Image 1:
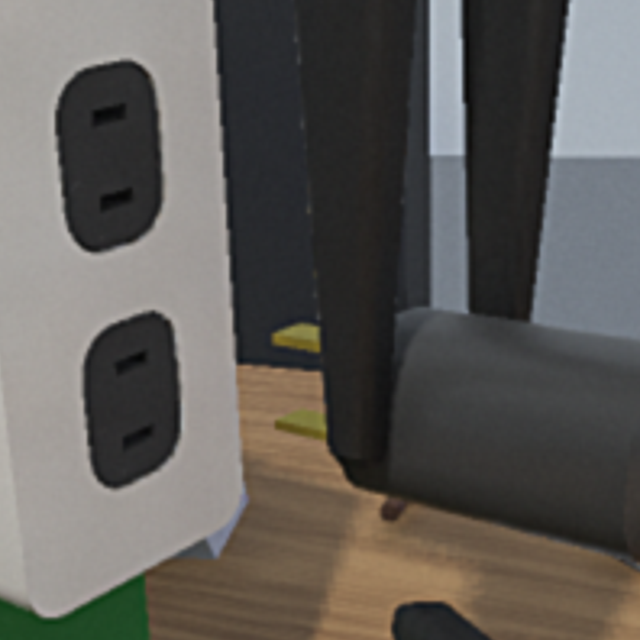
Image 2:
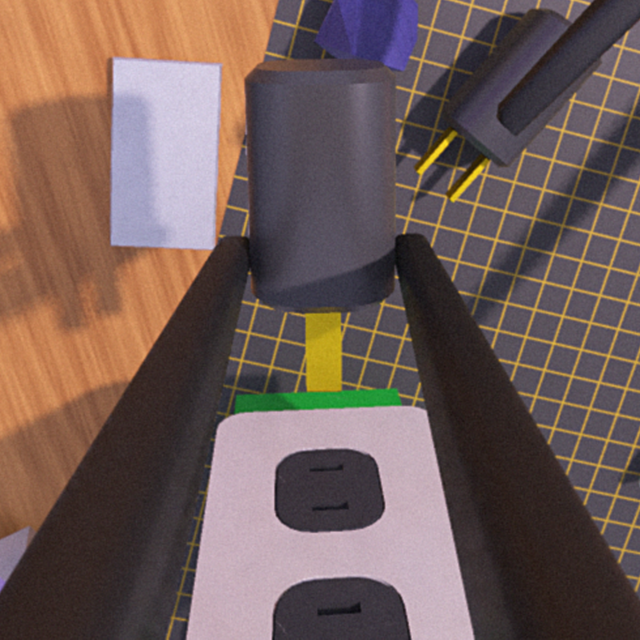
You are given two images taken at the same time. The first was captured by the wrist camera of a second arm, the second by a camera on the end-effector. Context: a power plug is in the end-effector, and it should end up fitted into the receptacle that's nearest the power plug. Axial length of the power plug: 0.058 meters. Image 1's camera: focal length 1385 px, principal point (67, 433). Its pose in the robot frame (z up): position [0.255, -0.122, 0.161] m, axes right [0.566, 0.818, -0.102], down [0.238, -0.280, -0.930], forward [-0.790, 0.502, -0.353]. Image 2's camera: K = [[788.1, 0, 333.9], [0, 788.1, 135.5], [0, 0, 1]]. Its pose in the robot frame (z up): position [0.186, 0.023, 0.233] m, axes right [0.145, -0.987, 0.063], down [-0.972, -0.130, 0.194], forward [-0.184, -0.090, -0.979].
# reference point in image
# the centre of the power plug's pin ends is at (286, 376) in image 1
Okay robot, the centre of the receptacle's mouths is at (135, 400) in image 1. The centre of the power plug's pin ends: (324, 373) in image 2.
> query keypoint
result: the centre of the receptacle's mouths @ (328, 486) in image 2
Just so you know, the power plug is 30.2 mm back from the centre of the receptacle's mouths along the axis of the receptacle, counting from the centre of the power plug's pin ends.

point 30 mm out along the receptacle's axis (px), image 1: (284, 437)
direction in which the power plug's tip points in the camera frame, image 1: [-0.69, -0.19, 0.70]
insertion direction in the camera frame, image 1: [-0.69, -0.19, 0.70]
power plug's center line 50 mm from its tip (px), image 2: (320, 112)
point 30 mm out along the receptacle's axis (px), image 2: (326, 352)
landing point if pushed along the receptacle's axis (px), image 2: (326, 515)
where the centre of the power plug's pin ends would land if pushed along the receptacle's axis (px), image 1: (134, 345)
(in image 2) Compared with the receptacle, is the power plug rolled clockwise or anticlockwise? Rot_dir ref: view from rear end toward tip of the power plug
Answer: clockwise
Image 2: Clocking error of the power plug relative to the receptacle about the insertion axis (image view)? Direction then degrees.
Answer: CW 3 deg
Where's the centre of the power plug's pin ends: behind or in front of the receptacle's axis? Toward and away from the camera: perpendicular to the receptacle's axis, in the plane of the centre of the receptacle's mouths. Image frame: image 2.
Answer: in front
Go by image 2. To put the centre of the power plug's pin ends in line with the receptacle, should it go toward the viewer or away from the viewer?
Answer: away
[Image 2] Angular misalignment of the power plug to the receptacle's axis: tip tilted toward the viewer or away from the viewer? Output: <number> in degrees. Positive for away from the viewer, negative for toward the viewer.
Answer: 0
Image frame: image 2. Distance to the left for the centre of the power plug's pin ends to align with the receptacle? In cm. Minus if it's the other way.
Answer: -0.05
